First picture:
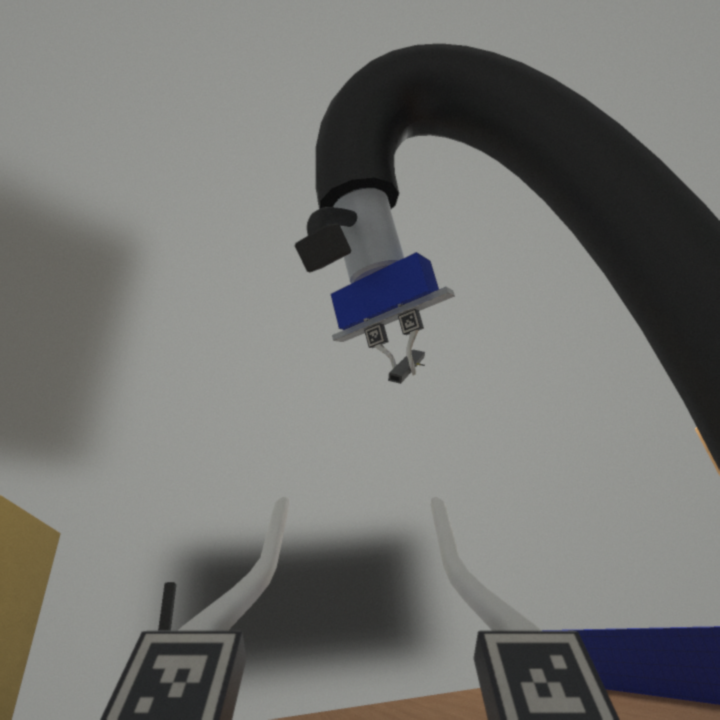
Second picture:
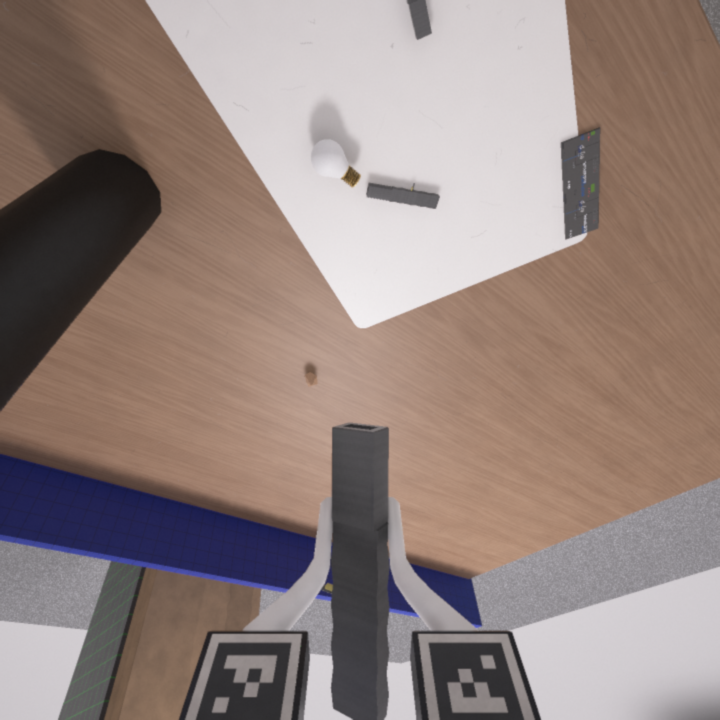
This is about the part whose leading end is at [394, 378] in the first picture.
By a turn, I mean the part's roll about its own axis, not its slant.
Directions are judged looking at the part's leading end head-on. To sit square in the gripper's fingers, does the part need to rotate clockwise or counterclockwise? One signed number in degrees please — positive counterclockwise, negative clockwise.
+31.7
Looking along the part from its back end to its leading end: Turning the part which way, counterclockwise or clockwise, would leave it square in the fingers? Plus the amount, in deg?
31.7° clockwise
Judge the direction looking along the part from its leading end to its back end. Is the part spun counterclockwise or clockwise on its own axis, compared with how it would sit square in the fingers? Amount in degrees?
31.7° clockwise
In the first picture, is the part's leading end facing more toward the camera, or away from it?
toward
